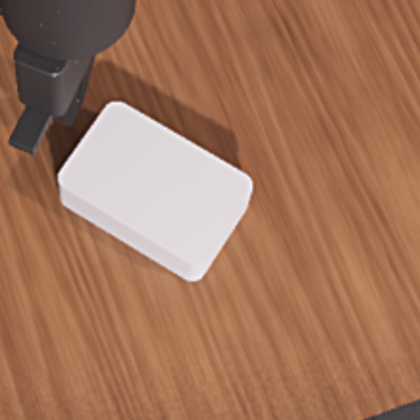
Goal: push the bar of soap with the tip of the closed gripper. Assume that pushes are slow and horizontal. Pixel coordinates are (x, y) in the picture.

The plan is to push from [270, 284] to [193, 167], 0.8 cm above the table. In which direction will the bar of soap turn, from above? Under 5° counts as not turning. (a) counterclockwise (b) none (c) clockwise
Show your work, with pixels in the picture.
In the picture, it goes mostly up.
The center of mass is at [154, 190]. Projected to the push's height, it's at [153, 194].
The push's line passes right of the center of mass.
Pushing up, right of the center of mass, turns it counterclockwise.
Answer: a
